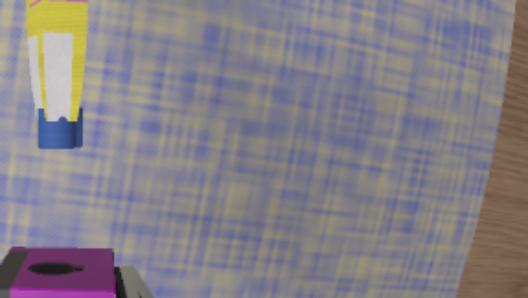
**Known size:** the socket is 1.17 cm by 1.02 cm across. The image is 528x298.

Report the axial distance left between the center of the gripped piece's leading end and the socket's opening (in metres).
0.0261
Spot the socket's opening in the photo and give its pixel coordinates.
(52,268)
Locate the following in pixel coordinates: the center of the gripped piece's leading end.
(56,148)
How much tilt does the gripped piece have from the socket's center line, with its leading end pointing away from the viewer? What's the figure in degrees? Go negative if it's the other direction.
0
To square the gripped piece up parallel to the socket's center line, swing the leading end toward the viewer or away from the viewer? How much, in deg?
0°
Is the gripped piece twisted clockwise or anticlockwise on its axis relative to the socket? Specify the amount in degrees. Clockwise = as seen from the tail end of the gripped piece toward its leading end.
23° anticlockwise
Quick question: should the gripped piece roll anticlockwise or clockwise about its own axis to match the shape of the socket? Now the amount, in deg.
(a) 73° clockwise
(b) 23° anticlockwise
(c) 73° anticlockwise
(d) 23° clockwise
d
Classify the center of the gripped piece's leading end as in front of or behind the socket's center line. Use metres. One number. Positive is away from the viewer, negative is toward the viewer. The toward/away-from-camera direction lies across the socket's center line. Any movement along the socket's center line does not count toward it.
0.0097
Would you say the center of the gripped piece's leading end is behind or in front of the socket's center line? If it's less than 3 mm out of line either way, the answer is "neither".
behind
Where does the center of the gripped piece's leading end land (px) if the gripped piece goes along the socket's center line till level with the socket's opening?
(57,257)
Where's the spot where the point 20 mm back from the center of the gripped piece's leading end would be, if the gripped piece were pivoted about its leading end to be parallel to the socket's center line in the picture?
(56,61)
